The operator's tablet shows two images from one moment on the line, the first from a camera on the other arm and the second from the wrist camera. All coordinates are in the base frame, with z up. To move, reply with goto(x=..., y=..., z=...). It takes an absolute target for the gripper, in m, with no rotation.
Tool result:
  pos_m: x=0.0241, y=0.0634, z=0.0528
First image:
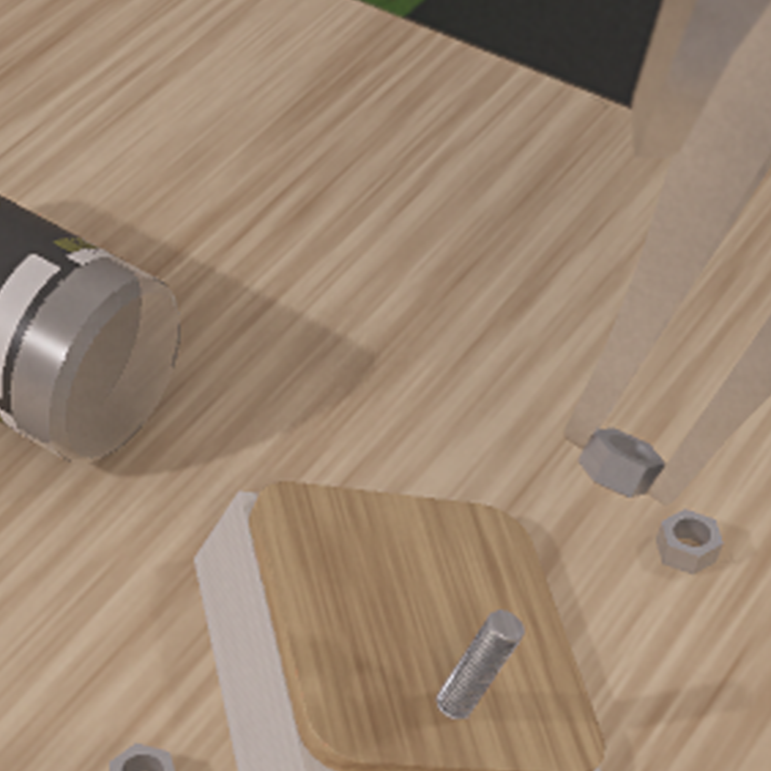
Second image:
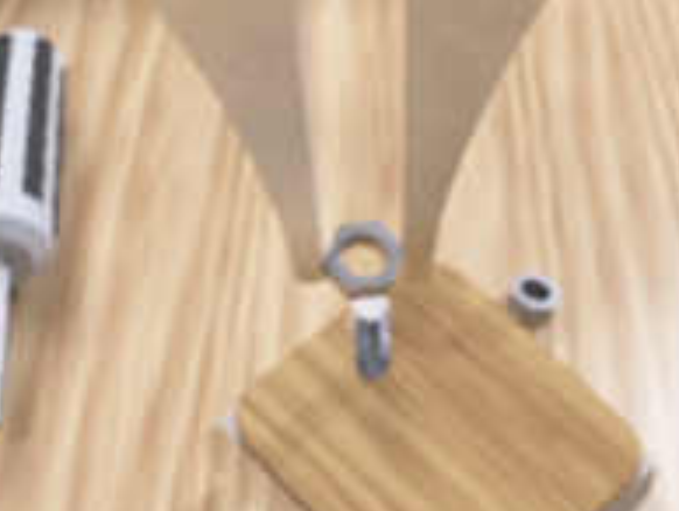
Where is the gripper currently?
x=0.0241, y=0.0634, z=0.0528

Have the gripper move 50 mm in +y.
goto(x=0.0241, y=0.1134, z=0.0528)
